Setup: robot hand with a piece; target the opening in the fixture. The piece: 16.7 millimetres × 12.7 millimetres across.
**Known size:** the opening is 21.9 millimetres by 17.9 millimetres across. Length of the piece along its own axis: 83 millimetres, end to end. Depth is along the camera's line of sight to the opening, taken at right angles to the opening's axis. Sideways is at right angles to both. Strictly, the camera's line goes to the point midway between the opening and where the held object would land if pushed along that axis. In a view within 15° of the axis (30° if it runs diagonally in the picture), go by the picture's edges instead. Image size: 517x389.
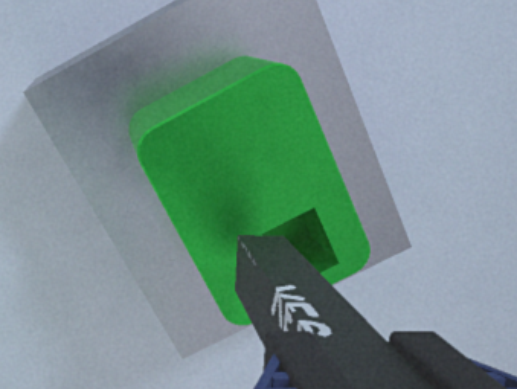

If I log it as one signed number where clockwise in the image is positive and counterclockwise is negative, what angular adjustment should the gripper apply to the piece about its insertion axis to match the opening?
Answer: -28°

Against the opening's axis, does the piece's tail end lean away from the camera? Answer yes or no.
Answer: No

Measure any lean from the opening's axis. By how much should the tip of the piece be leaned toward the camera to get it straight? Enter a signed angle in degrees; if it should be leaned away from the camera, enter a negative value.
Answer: 7°

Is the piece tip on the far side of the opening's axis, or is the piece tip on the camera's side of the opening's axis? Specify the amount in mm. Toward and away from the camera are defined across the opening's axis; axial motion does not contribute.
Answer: 13.1 mm to the camera's side

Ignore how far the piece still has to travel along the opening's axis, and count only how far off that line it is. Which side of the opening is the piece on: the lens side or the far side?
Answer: the lens side
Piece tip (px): [258, 263]
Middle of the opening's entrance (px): [301, 248]
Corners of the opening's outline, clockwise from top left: [261, 234], [314, 207], [339, 263], [288, 288]
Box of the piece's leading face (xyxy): [234, 235, 282, 290]
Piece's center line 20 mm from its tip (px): [279, 293]
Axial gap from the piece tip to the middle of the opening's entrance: 12.6 mm
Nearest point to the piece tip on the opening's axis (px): [318, 267]
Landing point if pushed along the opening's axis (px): [245, 244]
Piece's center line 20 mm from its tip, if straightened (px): [284, 299]
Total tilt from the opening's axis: 7°
